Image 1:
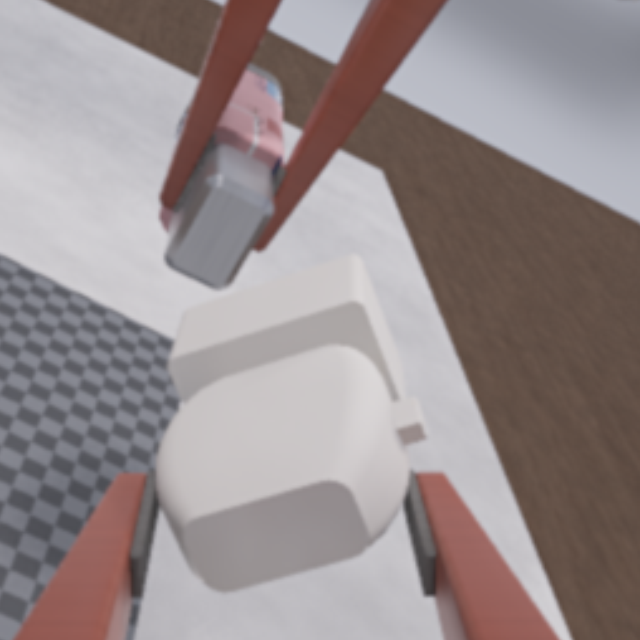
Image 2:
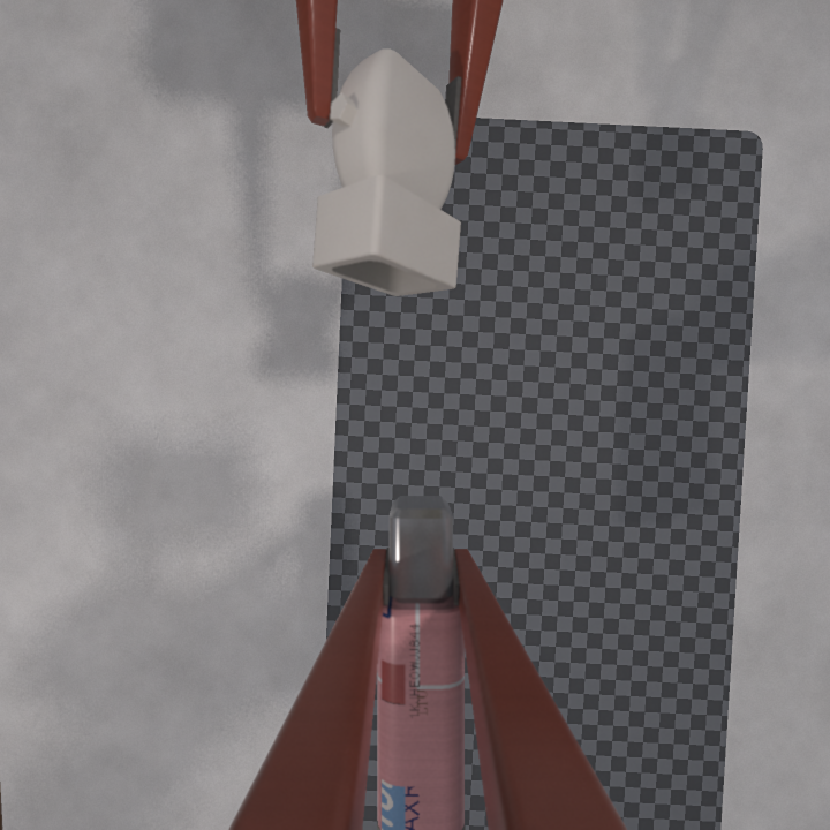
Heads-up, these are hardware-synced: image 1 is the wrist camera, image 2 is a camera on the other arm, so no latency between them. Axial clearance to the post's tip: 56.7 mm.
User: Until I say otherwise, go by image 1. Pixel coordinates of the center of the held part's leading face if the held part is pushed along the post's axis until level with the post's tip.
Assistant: [284, 201]

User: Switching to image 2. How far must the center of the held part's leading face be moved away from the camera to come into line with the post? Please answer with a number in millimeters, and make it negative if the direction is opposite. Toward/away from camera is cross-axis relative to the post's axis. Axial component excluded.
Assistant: +13.5

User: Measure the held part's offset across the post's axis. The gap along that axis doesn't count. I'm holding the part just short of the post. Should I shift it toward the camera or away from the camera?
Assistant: I should shift it away from the camera.

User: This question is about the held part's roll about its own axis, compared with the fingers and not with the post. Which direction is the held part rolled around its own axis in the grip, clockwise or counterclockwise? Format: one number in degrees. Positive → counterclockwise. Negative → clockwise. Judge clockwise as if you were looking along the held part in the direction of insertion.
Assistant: +20.8

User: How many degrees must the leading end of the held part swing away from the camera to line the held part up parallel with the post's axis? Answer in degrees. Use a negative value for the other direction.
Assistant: 0.0

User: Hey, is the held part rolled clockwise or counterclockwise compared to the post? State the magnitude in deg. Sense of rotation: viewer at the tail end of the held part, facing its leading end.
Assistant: 40.6° clockwise

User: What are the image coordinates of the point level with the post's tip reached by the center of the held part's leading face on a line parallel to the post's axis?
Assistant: [386, 511]

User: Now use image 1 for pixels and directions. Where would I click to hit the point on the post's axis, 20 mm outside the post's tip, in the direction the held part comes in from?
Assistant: [214, 281]

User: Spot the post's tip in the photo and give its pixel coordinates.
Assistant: [218, 237]

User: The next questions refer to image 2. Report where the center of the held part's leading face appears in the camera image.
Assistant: [386, 278]

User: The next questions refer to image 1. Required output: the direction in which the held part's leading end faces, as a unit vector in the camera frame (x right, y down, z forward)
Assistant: [0.06, -0.31, 0.95]

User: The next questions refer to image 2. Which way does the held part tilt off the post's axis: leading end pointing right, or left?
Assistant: left

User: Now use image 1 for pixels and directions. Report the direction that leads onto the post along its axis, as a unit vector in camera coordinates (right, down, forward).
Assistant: [-0.01, -0.34, 0.94]

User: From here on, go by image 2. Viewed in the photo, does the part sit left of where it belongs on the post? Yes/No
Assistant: Yes

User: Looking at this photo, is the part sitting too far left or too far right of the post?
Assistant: It's sitting too far left.

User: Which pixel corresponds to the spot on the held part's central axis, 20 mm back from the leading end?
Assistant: [392, 196]

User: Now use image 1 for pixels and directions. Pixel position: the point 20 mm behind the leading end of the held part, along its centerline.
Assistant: [286, 407]

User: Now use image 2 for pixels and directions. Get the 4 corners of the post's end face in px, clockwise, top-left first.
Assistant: [399, 495], [441, 495], [445, 509], [396, 509]

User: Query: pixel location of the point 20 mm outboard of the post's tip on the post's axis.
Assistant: [420, 427]

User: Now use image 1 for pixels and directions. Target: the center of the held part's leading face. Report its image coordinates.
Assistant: [292, 340]

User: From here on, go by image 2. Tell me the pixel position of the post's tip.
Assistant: [420, 501]
